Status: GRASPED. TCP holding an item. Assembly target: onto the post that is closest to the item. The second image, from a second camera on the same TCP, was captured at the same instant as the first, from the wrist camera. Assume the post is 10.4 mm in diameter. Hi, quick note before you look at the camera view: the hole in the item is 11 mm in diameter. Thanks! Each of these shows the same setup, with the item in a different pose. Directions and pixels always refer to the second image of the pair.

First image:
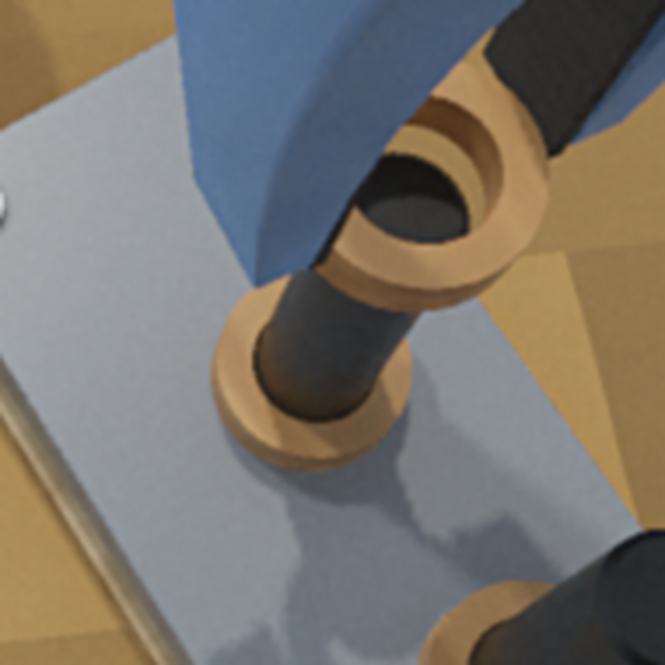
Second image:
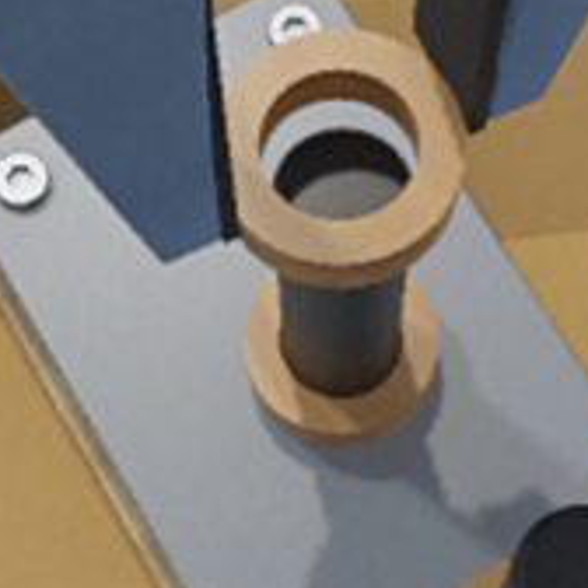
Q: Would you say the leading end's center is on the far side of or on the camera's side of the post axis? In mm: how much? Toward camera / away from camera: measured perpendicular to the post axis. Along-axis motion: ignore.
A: 0.0 mm
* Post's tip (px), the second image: (342, 190)

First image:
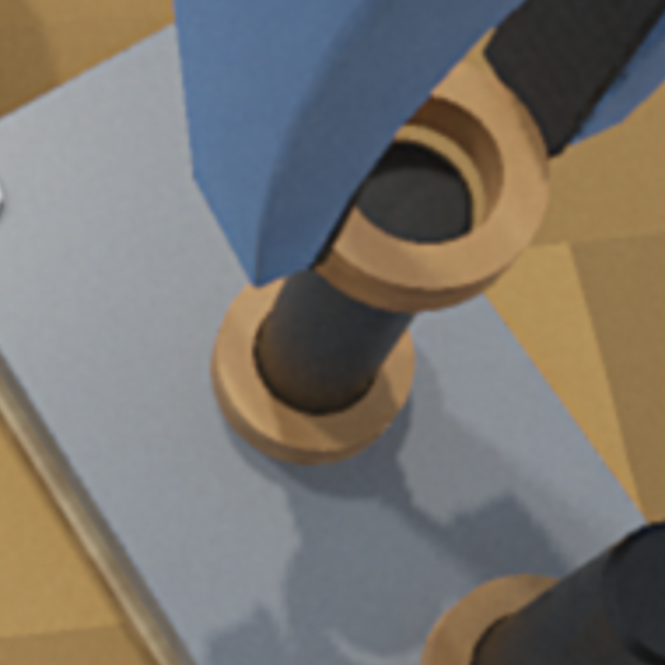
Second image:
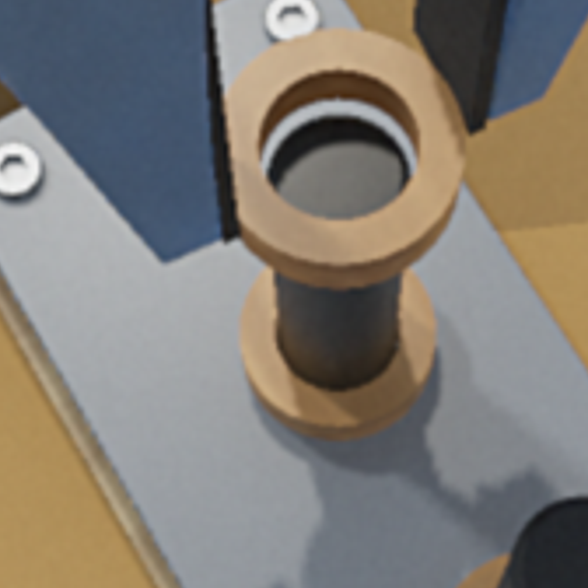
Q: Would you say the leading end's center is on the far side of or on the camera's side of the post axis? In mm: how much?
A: 0.0 mm
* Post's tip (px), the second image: (338, 177)

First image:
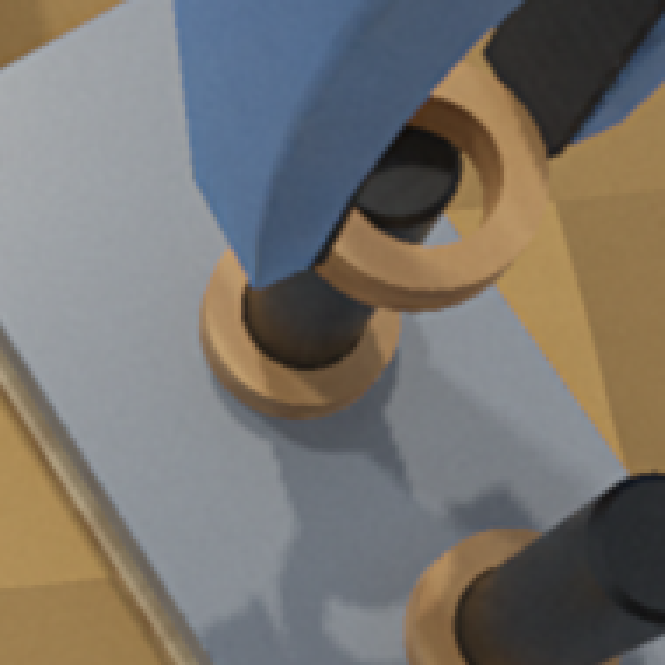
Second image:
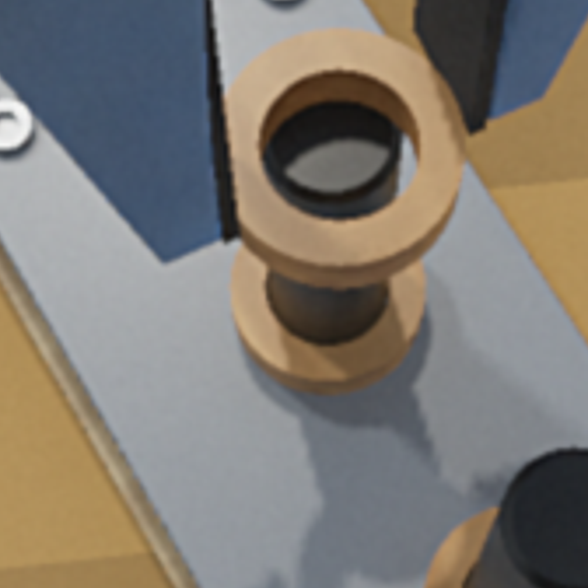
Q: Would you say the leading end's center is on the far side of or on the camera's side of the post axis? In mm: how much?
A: 3.3 mm to the camera's side
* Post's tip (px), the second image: (330, 131)

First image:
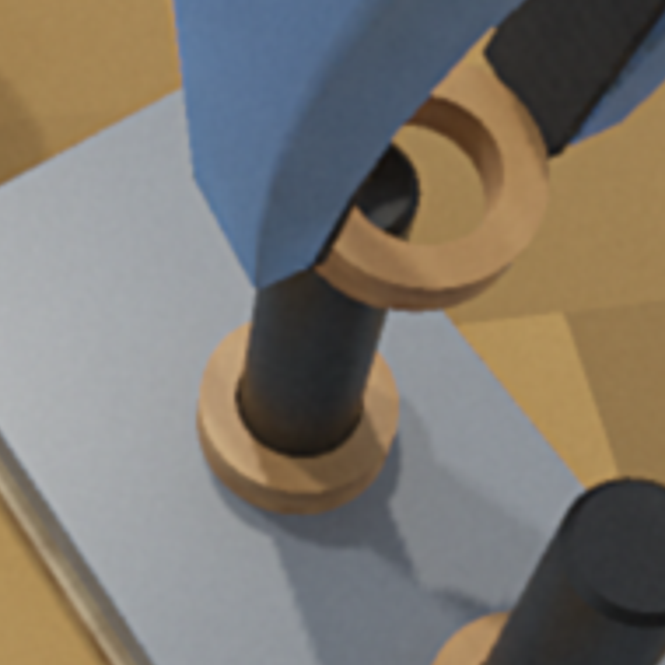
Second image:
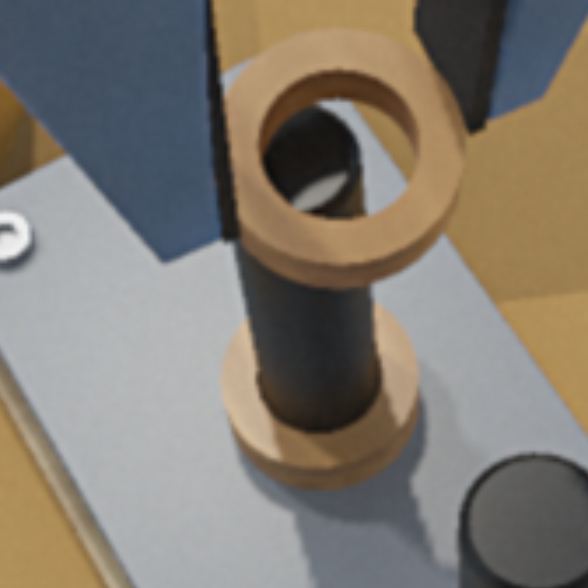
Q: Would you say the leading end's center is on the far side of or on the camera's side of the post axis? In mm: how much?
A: 2.6 mm to the camera's side
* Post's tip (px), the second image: (289, 157)

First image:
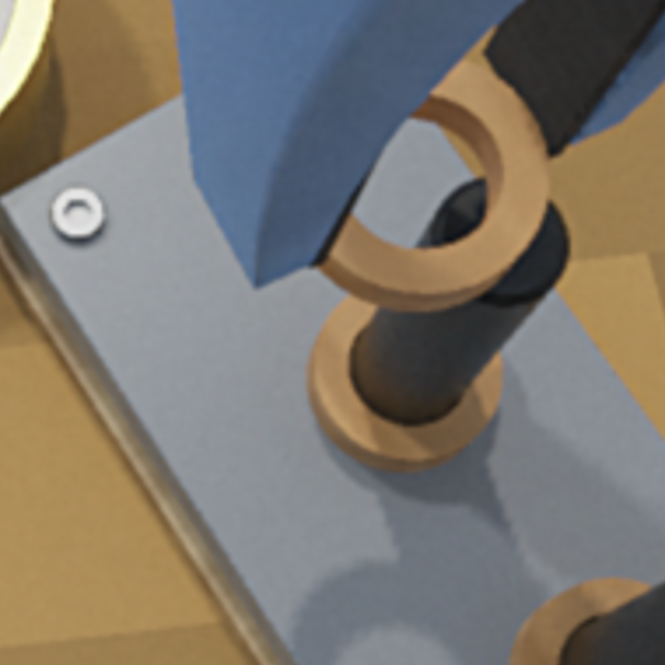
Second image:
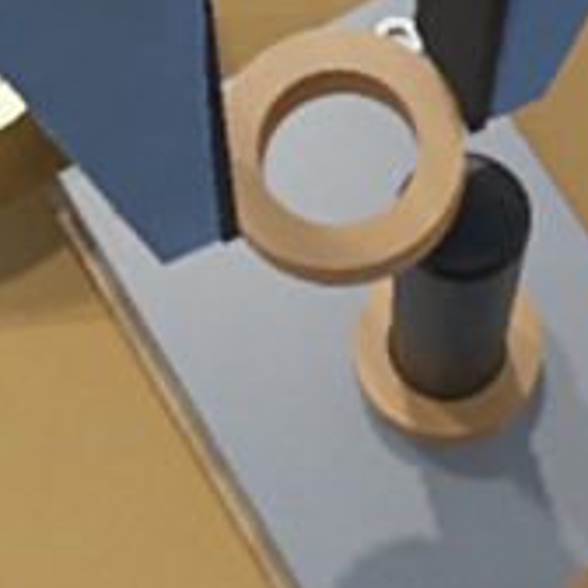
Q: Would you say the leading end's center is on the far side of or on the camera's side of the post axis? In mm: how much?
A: 0.5 mm to the camera's side
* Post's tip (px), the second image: (463, 213)

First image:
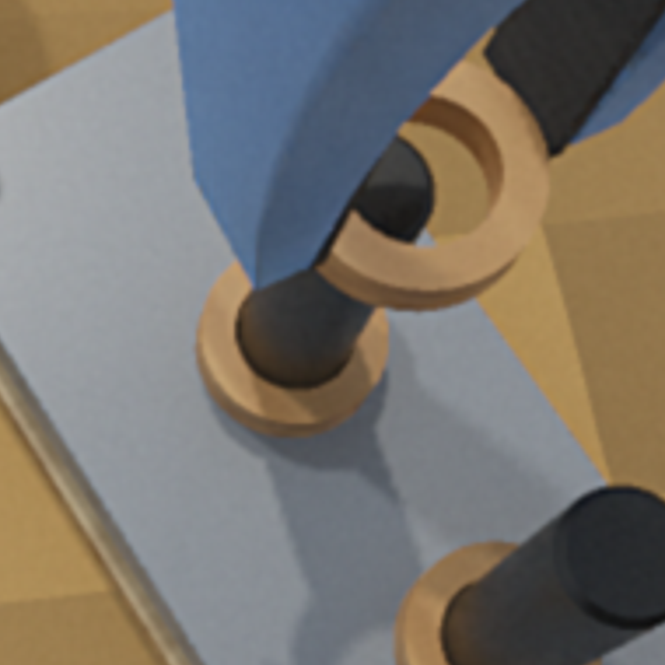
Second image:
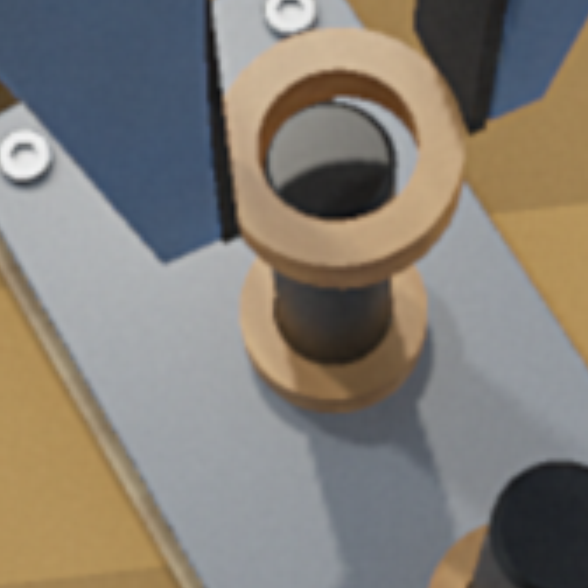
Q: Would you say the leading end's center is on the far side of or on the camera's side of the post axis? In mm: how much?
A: 4.1 mm to the camera's side
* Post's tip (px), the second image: (328, 161)
